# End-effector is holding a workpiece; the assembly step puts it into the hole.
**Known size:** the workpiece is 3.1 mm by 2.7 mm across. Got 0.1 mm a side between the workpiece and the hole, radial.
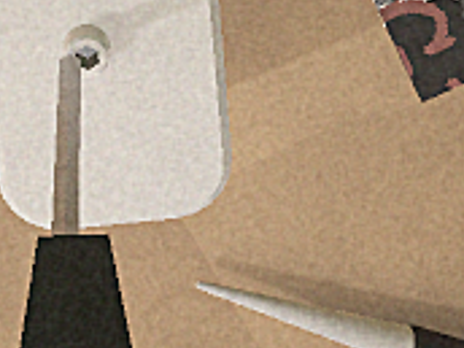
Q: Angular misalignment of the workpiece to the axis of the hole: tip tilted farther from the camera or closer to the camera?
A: Closer
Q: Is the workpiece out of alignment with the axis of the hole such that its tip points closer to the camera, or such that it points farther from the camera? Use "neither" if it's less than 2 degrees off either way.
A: Closer
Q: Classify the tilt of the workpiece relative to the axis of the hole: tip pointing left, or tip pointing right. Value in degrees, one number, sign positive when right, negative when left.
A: 1.5
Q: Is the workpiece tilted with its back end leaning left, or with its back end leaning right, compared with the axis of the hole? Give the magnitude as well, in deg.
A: Left, 1.5 degrees
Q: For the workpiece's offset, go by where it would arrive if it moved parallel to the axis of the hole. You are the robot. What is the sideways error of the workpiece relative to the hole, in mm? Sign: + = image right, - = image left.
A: -2 mm
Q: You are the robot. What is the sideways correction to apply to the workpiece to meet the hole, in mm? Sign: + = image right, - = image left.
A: +2 mm
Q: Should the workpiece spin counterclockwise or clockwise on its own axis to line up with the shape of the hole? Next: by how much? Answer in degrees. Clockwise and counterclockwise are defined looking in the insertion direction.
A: Hard to tell from this view: probably between 10.0 degrees clockwise and 18.0 degrees counterclockwise. I'd look again from closer, or from another side.
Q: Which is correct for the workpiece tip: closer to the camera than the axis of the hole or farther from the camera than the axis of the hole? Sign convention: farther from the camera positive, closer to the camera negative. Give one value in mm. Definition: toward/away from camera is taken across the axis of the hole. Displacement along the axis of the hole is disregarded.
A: 0
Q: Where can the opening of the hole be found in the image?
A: [87, 58]
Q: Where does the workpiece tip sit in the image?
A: [70, 64]
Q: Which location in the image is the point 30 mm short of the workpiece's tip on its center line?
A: [66, 211]
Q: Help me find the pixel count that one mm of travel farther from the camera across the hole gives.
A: 7.4
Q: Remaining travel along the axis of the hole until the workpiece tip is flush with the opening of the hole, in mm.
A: 1 mm
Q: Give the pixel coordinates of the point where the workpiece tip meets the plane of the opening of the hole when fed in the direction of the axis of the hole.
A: [70, 59]
